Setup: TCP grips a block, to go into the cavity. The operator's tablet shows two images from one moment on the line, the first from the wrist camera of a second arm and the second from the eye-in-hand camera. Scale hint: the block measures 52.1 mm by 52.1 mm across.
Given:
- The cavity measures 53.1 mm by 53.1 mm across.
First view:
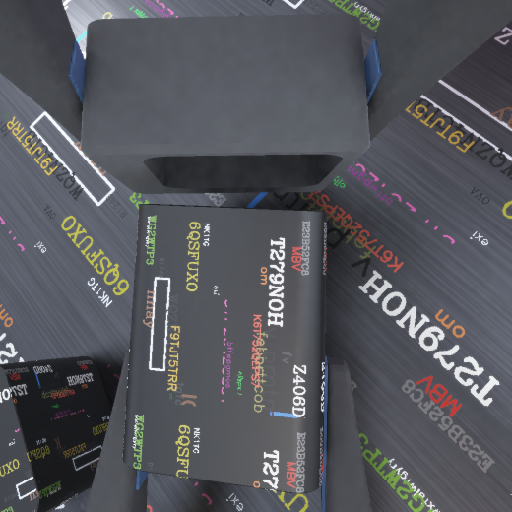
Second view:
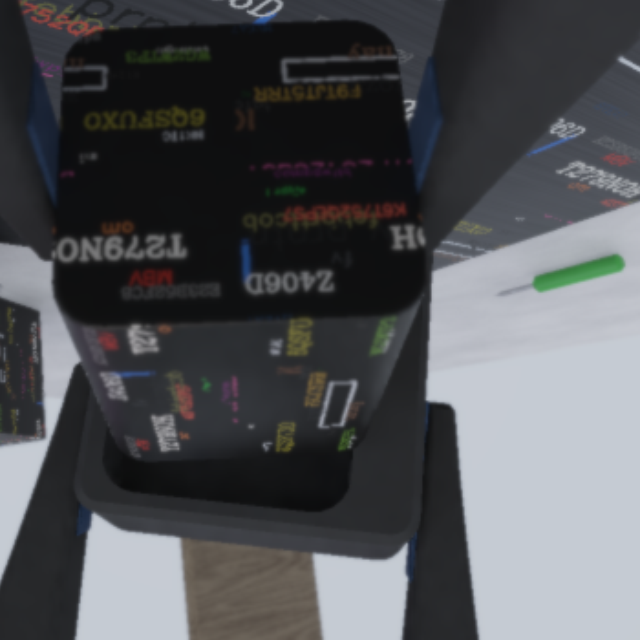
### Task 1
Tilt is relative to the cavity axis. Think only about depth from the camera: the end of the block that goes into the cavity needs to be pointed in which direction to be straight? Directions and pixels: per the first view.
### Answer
Away from the camera
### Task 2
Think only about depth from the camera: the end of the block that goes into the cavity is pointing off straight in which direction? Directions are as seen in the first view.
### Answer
Toward the camera
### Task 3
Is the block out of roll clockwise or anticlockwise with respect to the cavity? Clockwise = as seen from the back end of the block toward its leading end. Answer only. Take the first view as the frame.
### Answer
Anticlockwise
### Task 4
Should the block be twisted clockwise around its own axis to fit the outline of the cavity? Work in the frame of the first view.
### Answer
Yes
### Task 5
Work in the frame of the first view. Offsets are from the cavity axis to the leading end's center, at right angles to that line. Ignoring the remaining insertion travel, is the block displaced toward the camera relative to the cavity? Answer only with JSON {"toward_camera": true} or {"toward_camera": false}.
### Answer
{"toward_camera": false}
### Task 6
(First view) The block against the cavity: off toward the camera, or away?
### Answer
away
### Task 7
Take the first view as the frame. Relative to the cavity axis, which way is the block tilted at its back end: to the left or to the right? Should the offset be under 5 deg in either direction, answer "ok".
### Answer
ok
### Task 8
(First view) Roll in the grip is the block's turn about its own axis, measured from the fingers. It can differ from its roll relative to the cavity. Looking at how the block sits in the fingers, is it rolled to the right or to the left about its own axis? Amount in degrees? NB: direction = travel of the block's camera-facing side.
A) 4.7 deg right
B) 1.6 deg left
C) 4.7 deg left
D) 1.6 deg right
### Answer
B
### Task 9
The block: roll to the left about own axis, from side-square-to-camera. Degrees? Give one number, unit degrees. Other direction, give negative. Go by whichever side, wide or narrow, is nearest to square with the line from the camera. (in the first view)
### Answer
8.8
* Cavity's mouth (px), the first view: (241, 174)
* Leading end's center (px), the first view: (240, 209)
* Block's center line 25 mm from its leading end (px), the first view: (237, 292)
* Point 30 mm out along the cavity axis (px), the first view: (243, 275)
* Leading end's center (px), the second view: (236, 337)
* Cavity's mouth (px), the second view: (235, 379)
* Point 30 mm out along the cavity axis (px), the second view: (224, 336)
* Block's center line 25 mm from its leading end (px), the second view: (236, 286)
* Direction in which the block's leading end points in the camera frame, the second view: [0.01, 0.43, 0.90]
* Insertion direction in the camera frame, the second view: [0.08, 0.36, 0.93]
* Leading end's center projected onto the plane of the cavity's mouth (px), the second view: (240, 351)
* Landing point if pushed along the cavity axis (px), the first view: (240, 177)
